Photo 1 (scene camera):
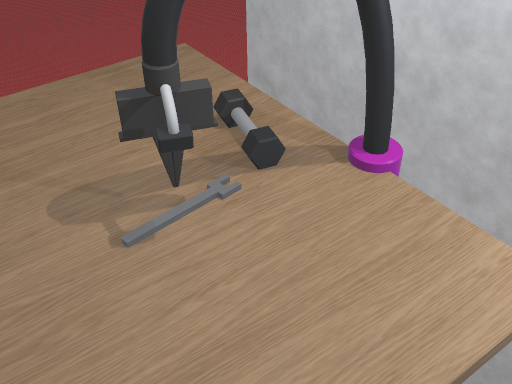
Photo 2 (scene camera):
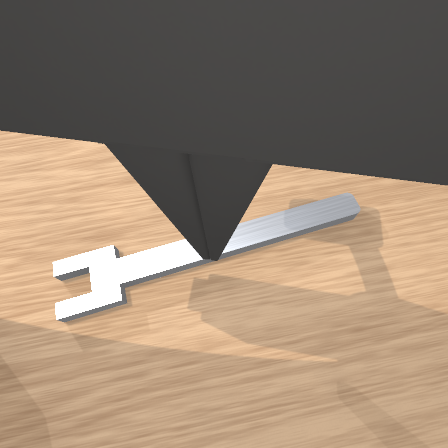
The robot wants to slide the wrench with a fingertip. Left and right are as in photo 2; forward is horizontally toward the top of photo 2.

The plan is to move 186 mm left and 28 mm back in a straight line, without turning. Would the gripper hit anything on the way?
Yes
